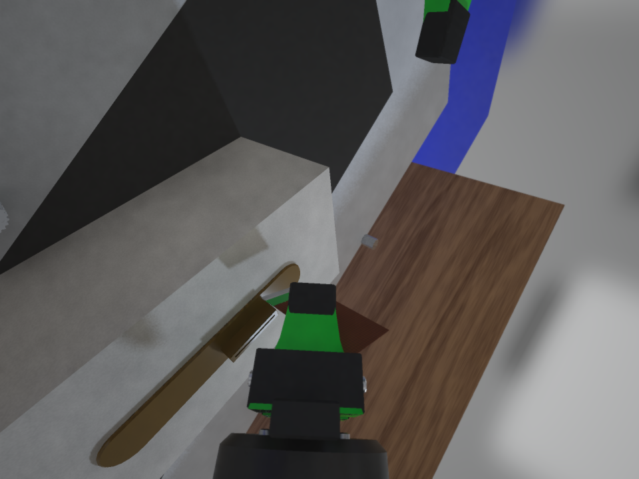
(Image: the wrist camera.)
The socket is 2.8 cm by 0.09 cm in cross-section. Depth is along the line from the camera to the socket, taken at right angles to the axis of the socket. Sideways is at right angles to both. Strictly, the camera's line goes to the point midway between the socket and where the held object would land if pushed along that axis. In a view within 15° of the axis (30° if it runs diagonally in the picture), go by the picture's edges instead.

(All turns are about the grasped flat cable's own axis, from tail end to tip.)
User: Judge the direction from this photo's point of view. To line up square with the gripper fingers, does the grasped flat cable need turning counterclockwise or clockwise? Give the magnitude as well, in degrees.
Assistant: 30.4° counterclockwise
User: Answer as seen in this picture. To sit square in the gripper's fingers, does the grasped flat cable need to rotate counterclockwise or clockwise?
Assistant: Counterclockwise
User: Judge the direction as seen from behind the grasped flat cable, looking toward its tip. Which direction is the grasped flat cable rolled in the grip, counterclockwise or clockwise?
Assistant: Clockwise
